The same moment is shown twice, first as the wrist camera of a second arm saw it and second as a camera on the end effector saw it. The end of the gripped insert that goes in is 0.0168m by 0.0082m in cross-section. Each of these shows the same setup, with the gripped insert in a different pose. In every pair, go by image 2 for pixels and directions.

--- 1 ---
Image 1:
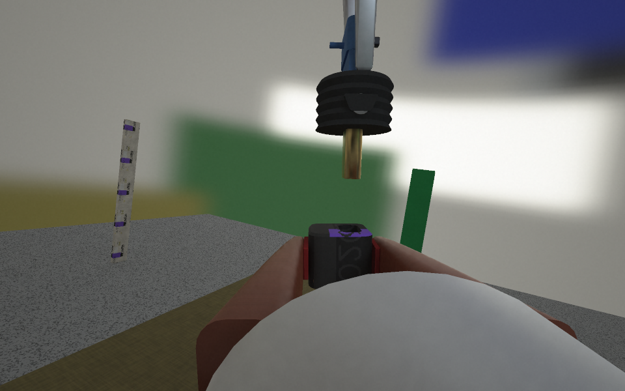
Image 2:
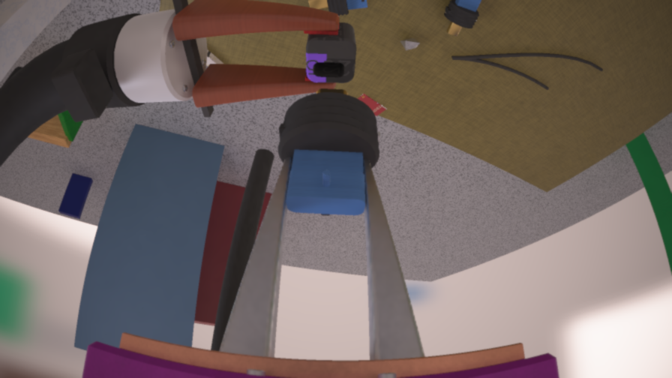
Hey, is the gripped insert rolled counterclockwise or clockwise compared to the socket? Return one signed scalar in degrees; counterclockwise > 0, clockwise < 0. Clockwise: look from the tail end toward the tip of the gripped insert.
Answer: 0
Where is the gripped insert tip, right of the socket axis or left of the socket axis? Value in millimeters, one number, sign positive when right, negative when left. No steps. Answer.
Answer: 2.2
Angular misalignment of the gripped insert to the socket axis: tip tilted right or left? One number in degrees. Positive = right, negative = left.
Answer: 2
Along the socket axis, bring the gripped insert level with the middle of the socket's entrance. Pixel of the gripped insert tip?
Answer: [332, 70]

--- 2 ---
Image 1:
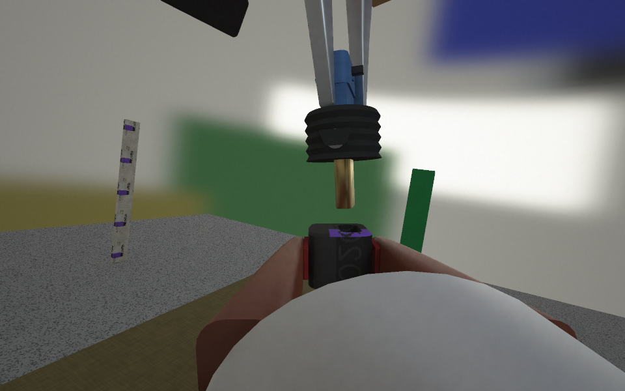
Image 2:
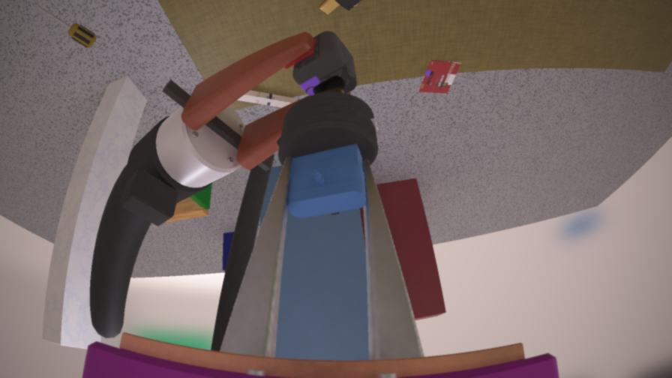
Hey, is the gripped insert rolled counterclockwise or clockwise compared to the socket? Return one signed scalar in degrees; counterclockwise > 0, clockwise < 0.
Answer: -15
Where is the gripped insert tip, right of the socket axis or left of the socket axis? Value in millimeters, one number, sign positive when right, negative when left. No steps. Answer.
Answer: -0.1
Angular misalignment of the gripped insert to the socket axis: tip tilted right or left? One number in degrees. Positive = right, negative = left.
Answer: 1
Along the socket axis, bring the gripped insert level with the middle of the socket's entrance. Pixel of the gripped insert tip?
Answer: [328, 84]

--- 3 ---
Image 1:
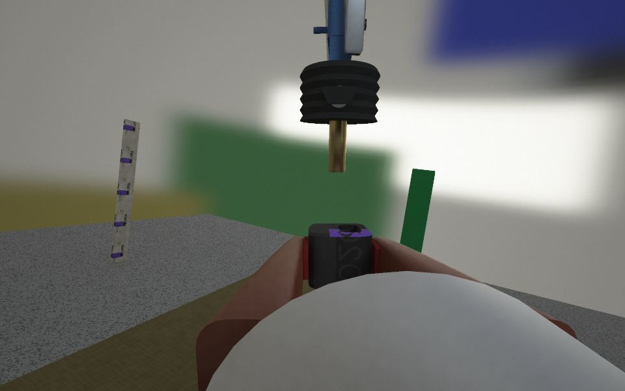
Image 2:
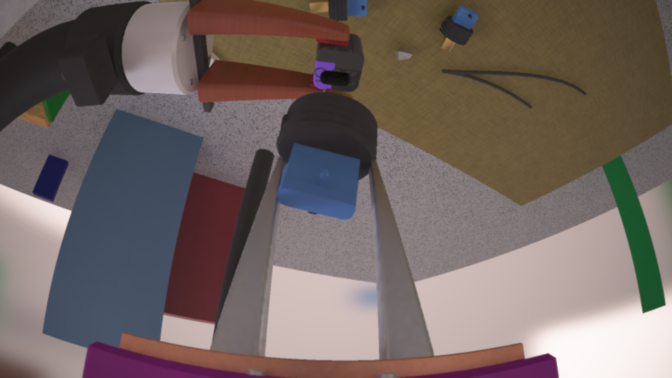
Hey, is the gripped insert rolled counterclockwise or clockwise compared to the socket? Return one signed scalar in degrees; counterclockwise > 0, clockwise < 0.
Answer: -5
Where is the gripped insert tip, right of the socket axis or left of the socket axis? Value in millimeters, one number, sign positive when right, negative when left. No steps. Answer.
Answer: 1.4
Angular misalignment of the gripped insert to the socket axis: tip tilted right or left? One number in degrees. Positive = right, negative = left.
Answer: 7
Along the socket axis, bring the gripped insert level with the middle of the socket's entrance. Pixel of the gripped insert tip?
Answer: [337, 69]

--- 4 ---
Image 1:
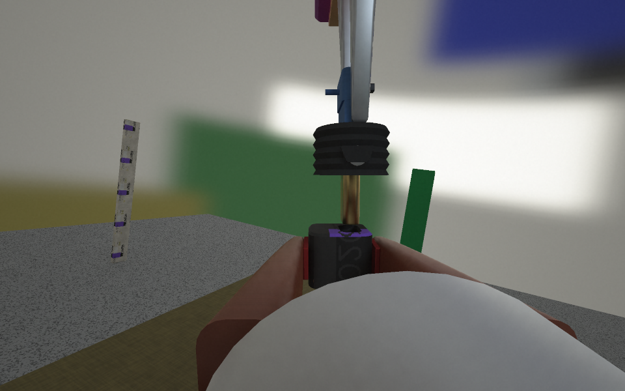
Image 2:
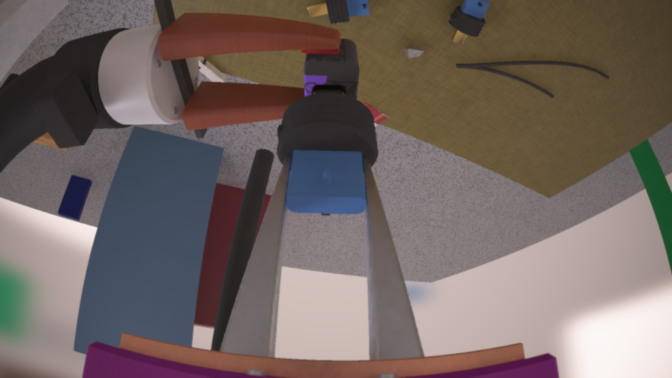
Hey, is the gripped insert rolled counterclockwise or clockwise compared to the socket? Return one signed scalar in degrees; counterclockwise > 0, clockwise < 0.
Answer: 0
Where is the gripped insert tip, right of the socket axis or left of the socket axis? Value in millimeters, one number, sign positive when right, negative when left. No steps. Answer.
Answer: 0.0
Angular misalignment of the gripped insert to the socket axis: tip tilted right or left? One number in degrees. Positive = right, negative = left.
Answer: 0
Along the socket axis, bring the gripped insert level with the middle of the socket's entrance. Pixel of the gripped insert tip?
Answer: [329, 92]
